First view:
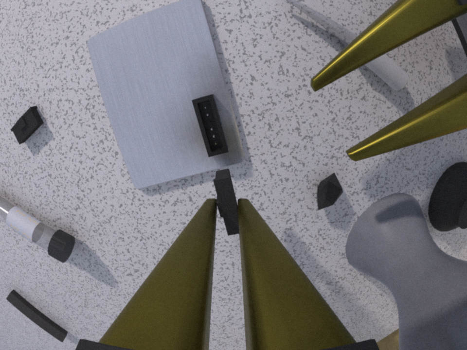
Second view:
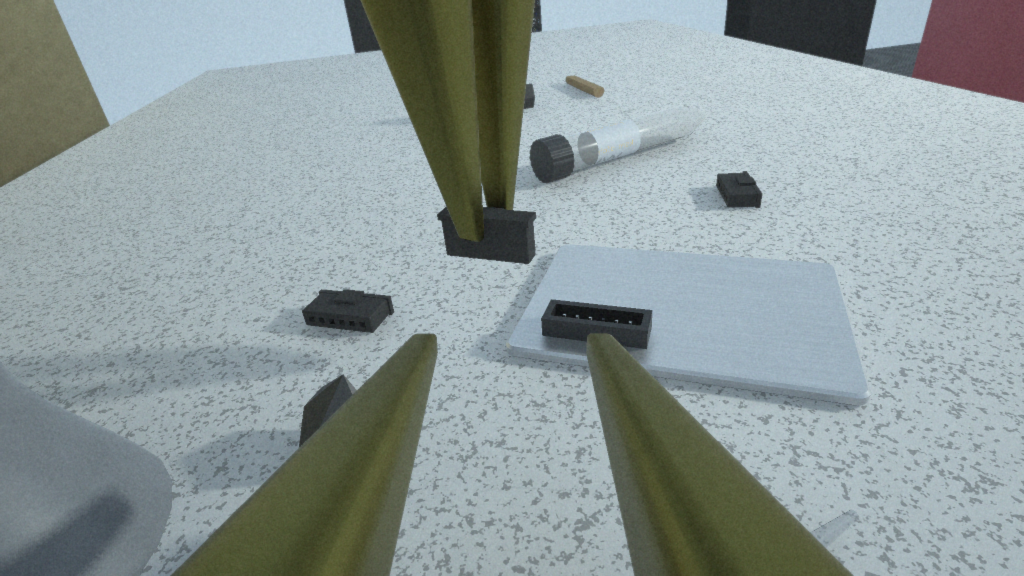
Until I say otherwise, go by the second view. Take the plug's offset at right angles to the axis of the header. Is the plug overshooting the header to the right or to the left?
left
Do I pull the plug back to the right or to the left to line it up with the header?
right
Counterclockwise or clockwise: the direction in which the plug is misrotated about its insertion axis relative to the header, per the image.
clockwise
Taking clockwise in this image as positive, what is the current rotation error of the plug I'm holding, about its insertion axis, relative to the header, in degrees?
+2°
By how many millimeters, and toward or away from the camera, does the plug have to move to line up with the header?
9.0 mm toward the camera.
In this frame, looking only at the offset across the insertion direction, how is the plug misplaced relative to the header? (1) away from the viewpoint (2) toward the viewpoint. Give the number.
1
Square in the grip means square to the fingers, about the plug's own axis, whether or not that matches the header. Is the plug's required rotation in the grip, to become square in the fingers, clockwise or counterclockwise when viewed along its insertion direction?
Clockwise
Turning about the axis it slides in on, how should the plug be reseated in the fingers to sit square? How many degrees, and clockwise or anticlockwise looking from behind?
13 degrees clockwise
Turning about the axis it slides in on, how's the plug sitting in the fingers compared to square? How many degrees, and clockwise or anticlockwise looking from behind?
13 degrees anticlockwise
